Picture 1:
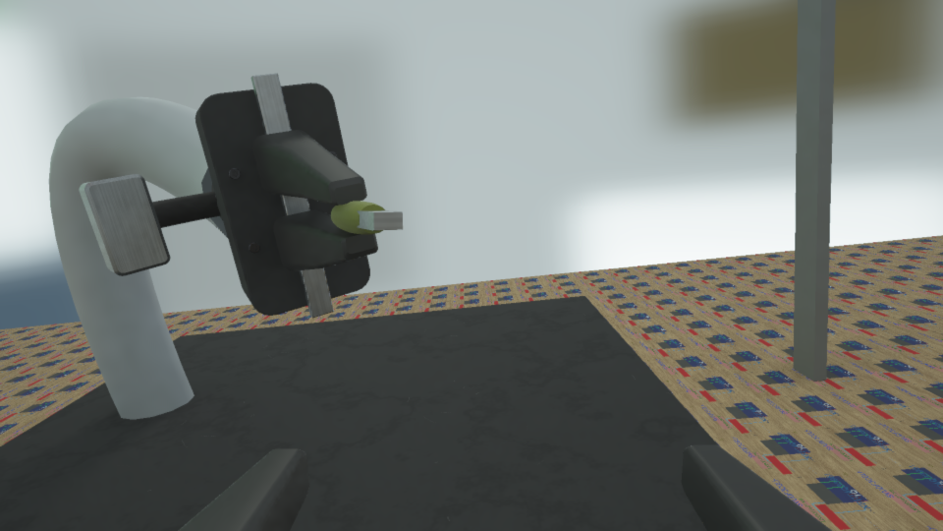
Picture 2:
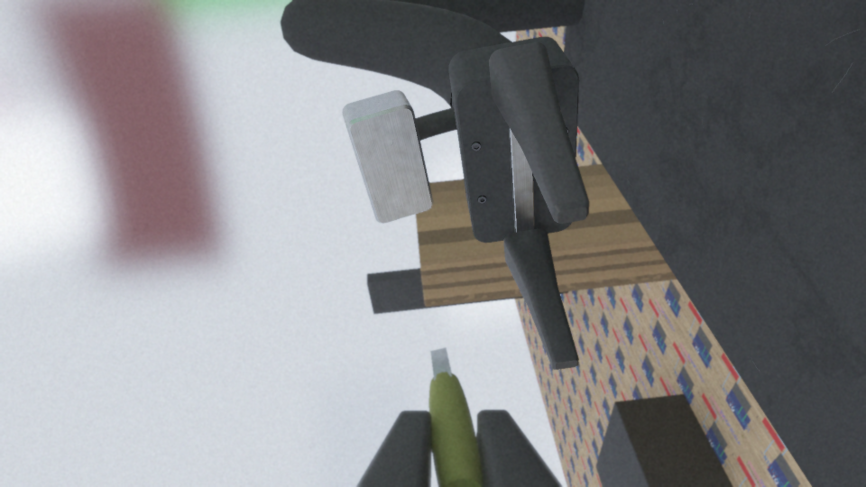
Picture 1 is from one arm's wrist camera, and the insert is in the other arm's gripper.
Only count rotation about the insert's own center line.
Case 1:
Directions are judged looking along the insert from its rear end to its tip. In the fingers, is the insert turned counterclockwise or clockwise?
counterclockwise
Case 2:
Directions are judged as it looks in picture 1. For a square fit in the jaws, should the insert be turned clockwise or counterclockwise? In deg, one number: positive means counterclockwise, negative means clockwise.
11
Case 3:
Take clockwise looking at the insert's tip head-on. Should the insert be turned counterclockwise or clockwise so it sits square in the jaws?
counterclockwise
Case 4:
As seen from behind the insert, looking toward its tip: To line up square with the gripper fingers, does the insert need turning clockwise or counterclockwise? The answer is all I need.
clockwise
